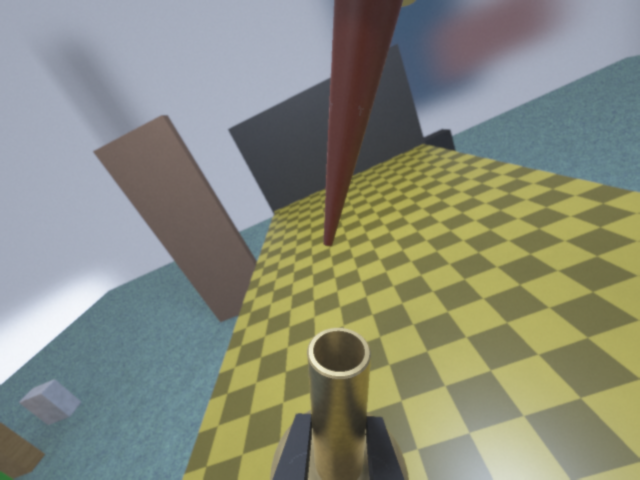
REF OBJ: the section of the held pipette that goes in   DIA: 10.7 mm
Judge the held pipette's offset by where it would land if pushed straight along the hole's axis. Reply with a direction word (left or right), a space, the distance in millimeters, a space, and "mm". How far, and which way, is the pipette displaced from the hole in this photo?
left 2.2 mm
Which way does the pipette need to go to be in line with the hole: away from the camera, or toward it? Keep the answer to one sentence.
It needs to go toward the camera.
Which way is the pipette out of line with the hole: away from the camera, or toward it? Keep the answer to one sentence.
It is out of line away from the camera.
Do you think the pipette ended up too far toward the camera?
No
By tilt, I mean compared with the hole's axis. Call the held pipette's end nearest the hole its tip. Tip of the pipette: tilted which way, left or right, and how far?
9.2° to the left
